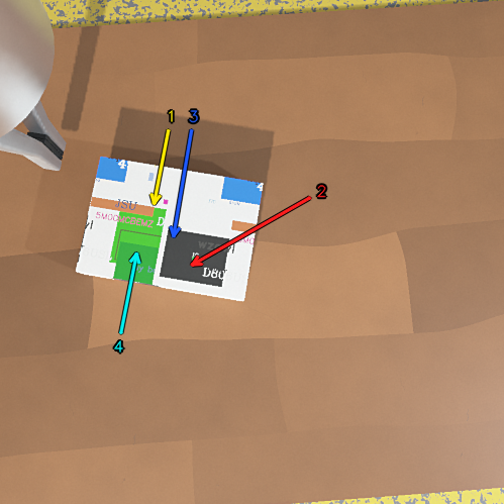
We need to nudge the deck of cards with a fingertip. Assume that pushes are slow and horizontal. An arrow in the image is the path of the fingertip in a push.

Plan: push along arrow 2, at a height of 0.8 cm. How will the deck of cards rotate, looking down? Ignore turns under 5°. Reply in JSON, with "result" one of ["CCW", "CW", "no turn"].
{"result": "CW"}
